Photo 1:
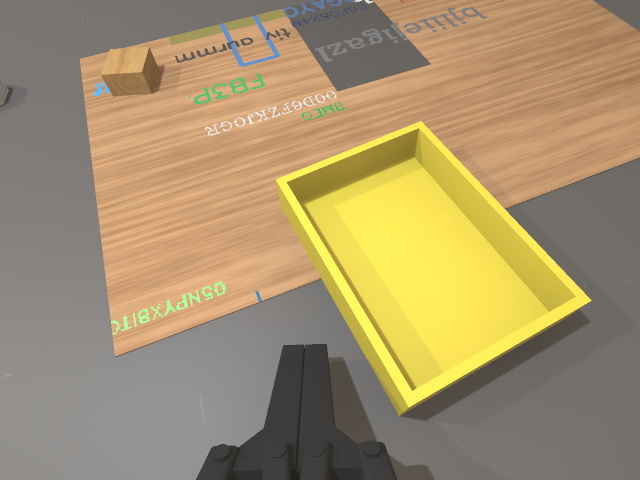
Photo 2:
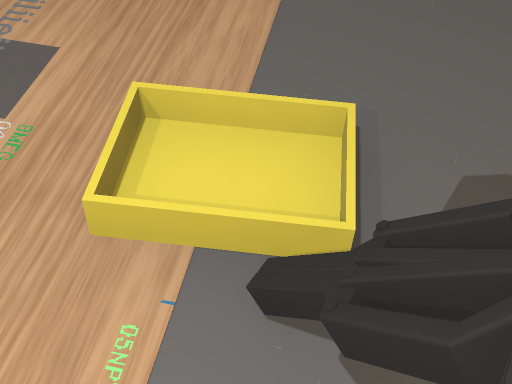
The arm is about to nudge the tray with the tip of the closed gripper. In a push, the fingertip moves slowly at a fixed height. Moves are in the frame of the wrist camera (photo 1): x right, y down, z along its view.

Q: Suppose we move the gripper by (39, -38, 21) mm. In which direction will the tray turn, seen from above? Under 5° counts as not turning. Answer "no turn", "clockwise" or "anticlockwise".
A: no turn

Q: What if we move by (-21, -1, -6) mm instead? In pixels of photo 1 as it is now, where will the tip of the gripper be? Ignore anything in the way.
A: (251, 363)
